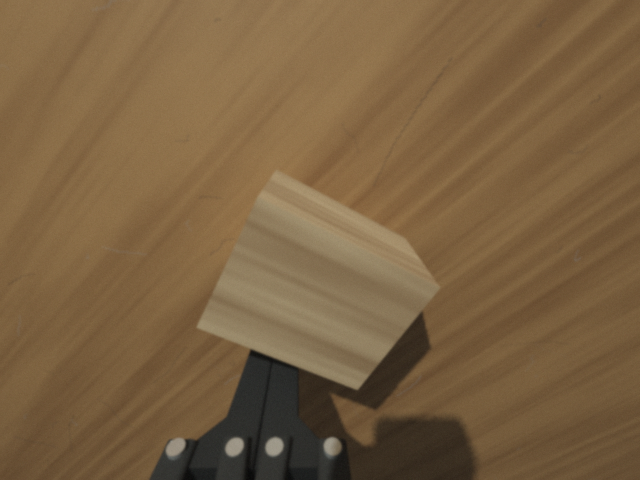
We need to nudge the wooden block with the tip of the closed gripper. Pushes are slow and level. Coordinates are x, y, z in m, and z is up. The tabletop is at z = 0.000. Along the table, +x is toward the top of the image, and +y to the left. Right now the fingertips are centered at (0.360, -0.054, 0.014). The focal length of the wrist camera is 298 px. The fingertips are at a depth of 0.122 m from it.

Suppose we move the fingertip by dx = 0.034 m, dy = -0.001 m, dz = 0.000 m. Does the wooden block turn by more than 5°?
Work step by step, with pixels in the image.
The push goes from (276, 359) to (275, 288).
In the image, it goes mostly up.
The center of mass is at (315, 275). Projected to the push's height, it's at (315, 269).
The push's line passes left of the center of mass.
Pushing up, left of the center of mass, turns it clockwise.
Answer: Yes.
